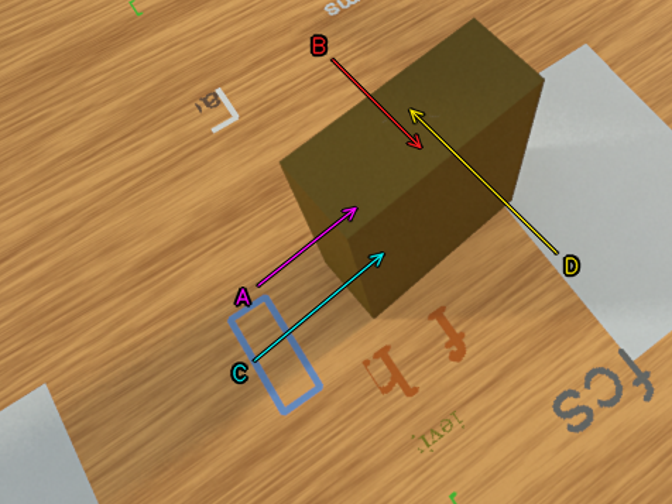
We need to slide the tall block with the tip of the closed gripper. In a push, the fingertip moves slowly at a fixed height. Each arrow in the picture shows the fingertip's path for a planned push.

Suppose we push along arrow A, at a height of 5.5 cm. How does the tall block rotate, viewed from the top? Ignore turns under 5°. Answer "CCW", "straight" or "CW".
straight
